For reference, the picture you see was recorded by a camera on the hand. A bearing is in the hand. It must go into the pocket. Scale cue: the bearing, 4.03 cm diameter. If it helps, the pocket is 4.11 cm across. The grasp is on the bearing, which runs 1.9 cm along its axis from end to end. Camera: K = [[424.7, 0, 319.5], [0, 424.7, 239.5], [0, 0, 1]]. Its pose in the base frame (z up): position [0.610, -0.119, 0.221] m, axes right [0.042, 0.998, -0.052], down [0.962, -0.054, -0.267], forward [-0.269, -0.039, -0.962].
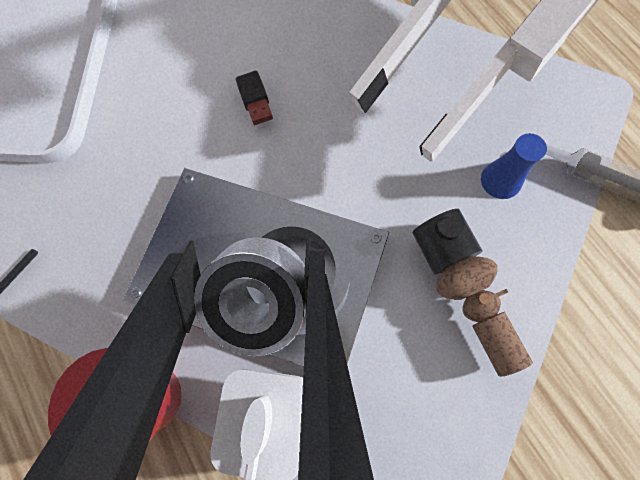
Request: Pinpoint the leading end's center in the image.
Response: (260, 286)
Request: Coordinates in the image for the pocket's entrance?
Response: (289, 270)
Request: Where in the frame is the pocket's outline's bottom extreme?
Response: (288, 316)
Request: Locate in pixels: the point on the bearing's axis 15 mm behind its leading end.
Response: (250, 302)
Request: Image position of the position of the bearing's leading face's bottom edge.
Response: (266, 331)
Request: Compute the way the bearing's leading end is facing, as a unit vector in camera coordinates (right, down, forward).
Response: [0.11, -0.28, 0.95]
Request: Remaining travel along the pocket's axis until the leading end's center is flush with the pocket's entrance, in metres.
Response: Unclear from nearly end-on: roughly 0.0040 to 0.0250 m. A side view would help.
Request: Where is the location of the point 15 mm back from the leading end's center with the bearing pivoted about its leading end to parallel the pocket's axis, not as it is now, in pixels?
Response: (253, 279)
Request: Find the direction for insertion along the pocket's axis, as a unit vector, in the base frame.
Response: [0.00, 0.00, -1.00]
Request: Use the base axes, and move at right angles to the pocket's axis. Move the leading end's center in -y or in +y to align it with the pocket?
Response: +y
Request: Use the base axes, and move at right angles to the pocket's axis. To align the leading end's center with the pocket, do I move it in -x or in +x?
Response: -x
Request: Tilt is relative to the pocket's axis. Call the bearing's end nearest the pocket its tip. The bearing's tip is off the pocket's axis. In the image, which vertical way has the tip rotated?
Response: Up
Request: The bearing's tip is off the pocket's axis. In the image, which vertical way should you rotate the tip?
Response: Down
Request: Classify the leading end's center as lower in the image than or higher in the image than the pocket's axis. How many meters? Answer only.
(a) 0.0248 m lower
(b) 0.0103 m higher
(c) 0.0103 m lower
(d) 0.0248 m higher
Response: c
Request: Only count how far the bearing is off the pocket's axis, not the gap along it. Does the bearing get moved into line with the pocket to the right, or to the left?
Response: right
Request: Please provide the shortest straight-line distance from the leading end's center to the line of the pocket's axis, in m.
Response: 0.0136 m
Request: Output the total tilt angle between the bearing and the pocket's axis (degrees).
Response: 32°
